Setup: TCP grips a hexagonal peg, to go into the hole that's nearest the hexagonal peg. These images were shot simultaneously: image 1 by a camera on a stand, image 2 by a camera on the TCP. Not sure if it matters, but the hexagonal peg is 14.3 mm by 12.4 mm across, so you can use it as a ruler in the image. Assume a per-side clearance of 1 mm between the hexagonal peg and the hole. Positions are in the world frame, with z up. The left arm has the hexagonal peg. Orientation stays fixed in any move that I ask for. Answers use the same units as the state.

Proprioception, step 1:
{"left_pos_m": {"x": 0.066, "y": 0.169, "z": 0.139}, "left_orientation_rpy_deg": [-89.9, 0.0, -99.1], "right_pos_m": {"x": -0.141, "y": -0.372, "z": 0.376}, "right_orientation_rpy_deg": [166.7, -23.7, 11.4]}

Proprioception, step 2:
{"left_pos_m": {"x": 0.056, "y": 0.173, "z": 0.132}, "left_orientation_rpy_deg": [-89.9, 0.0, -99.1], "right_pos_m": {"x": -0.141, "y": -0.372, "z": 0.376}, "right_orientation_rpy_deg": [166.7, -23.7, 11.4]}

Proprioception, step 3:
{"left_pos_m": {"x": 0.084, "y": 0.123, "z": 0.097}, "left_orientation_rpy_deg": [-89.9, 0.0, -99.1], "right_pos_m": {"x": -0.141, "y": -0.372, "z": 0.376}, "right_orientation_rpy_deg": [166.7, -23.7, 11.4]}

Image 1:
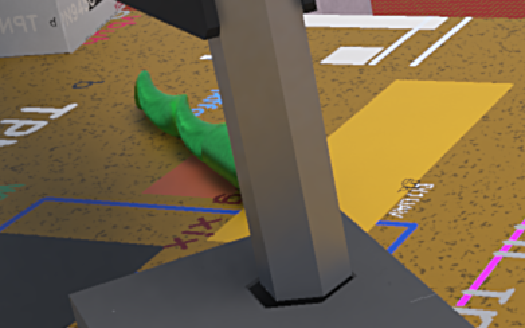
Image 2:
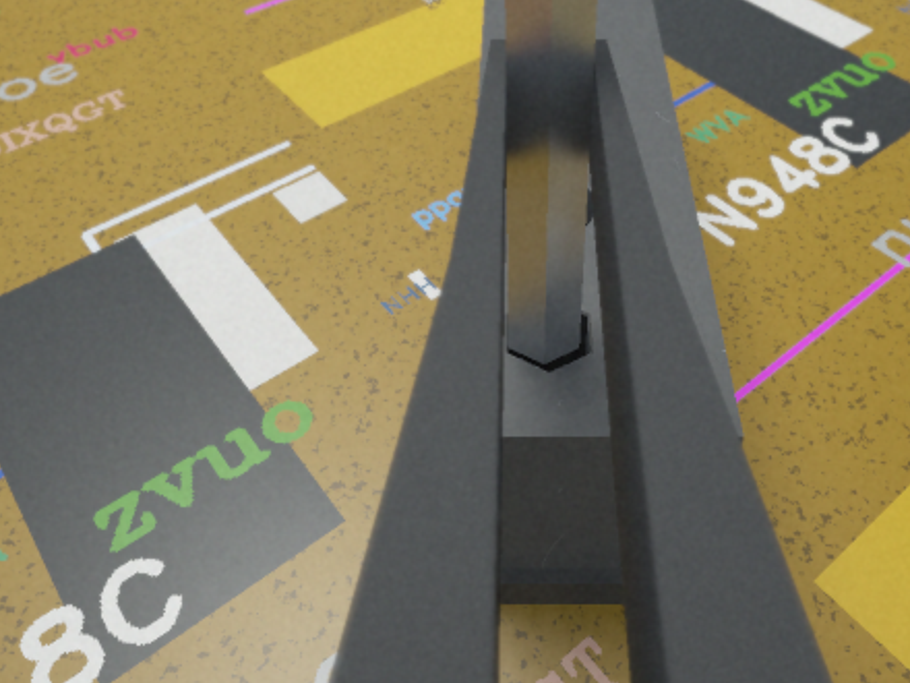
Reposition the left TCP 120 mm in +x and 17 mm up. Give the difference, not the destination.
{"x": 0.120, "y": 0.000, "z": 0.017}
